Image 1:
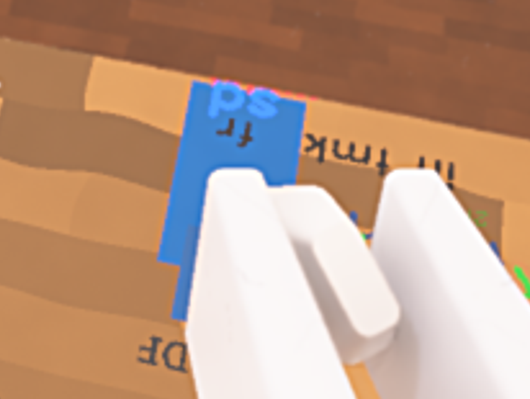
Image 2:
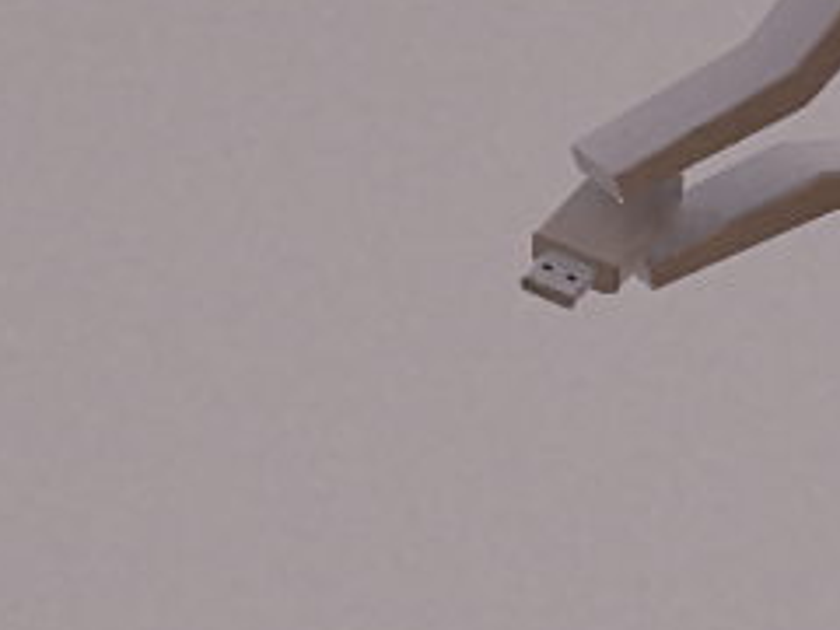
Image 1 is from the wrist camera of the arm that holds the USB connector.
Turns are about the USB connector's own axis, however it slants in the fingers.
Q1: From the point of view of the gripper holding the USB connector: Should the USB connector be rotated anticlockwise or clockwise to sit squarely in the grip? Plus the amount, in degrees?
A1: clockwise, 26.6°
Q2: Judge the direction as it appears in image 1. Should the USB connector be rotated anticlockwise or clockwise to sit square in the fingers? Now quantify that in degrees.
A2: clockwise, 26.6°
